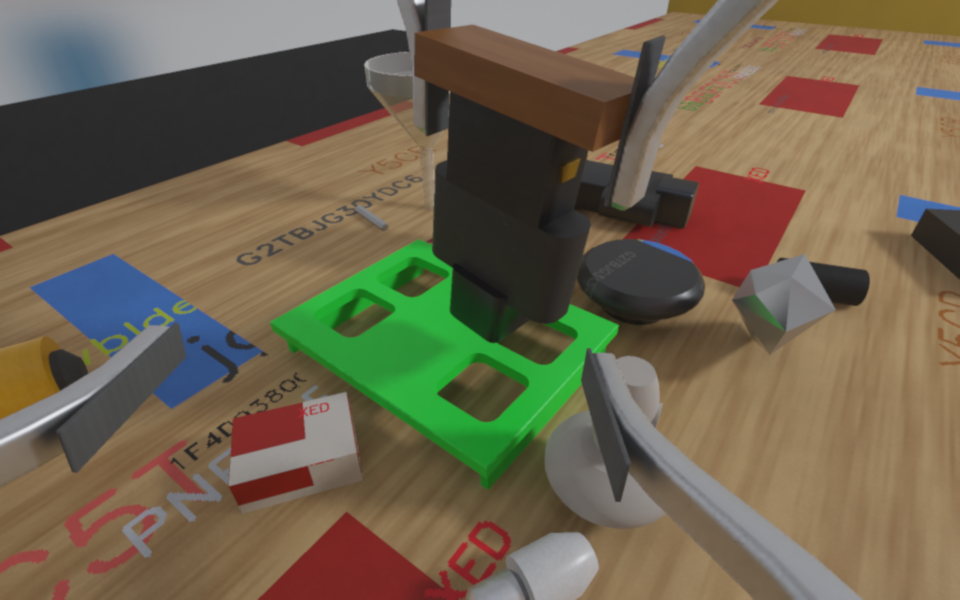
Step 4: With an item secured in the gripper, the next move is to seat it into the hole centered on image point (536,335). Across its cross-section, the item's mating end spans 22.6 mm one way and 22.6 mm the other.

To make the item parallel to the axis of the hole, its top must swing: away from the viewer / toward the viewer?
away
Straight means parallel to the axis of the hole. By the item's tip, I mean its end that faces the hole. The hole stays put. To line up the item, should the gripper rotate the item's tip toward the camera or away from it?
Rotate the tip 3° toward the camera.
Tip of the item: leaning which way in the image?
Left
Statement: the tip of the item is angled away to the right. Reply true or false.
false
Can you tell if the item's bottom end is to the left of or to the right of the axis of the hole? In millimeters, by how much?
left, 16.6 mm
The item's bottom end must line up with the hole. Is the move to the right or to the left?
right
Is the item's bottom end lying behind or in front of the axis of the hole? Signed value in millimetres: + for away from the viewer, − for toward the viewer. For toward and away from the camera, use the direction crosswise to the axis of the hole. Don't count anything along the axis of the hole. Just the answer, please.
-10.5
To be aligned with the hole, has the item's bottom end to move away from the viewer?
yes
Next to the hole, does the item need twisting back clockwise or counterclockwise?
counterclockwise
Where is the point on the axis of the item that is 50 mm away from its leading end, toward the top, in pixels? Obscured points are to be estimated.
[509, 184]
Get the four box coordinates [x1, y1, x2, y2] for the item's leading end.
[447, 287, 534, 346]
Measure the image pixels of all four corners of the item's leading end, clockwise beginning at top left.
[447, 312], [489, 287], [534, 317], [493, 346]
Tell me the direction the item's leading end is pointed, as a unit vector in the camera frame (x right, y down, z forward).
[-0.09, 0.76, 0.64]
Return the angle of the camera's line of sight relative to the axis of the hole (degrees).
50°
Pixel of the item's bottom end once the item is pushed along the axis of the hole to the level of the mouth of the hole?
[490, 351]
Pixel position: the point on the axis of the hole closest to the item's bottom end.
[539, 299]
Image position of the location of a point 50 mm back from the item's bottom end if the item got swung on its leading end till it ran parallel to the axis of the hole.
[493, 178]
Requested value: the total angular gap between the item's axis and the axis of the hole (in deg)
6°
